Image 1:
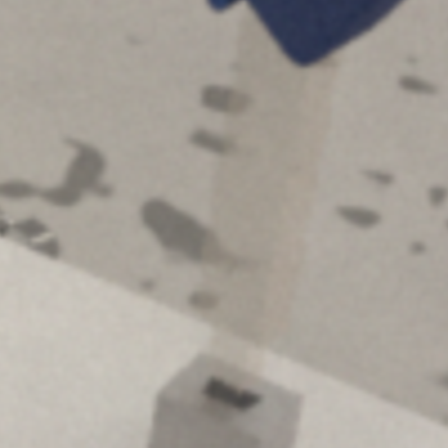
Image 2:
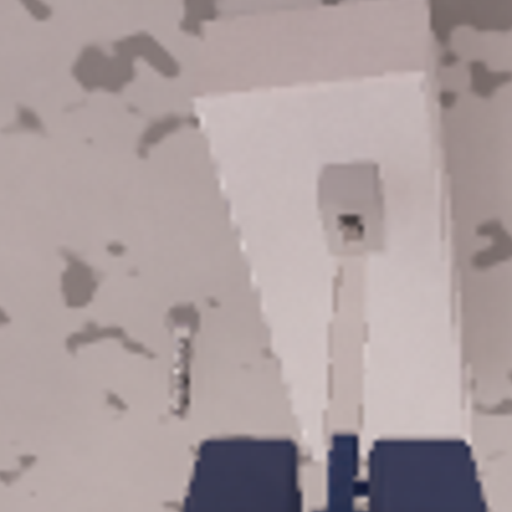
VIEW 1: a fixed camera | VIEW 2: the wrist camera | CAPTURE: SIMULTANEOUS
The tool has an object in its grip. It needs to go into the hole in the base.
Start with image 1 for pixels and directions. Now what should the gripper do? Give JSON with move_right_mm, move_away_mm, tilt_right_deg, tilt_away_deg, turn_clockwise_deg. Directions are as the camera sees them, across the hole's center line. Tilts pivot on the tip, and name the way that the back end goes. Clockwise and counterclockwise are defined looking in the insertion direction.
{"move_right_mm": 0.2, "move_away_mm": 0.0, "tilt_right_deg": 0, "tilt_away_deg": 0, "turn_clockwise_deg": -10}
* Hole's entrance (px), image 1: (230, 394)
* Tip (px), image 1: (230, 377)
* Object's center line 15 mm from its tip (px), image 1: (261, 210)
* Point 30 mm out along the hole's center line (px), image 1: (289, 46)
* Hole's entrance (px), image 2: (352, 228)
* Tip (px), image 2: (352, 238)
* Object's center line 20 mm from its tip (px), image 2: (346, 368)
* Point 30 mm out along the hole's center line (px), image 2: (344, 431)
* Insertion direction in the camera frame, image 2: [0.04, -0.85, 0.53]
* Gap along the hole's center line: 1.5 mm
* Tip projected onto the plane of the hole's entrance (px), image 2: (352, 229)
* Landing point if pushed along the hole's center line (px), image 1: (228, 393)

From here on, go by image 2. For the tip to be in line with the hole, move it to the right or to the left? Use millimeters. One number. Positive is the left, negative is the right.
0.1
